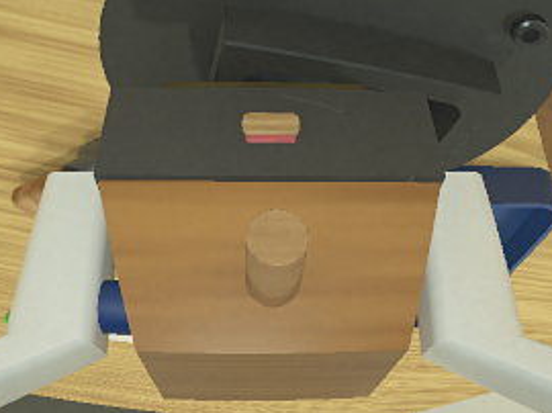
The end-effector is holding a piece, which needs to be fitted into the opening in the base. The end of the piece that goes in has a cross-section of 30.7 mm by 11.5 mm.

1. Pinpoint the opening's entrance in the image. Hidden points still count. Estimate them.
x=347, y=118

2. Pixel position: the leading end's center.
x=264, y=107

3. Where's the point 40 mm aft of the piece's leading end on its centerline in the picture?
x=269, y=375

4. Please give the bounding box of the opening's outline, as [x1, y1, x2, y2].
[227, 66, 468, 160]

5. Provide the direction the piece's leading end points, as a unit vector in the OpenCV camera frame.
[-0.02, -0.82, 0.57]

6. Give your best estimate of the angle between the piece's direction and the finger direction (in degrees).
5 deg

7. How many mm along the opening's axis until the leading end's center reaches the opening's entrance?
0.9 mm

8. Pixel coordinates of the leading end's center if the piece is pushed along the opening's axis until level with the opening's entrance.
x=264, y=102

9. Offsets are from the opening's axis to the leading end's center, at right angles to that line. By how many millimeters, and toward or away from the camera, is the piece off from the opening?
4.5 mm toward the camera.

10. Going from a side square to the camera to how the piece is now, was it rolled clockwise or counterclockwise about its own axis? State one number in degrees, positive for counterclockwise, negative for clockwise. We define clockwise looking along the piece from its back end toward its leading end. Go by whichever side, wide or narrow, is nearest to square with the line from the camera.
-3

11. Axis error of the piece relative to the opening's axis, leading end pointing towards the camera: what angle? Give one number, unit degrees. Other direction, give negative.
-4

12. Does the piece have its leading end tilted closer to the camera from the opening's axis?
No

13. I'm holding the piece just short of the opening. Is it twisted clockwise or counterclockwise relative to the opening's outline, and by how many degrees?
Counterclockwise, 11 degrees.

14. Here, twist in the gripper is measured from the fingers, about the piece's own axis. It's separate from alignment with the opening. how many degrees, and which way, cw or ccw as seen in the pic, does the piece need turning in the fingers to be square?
2° ccw

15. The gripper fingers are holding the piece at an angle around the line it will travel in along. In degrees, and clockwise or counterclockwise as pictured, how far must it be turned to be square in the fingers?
2 degrees, counterclockwise

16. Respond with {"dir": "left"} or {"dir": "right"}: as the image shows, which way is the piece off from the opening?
{"dir": "left"}
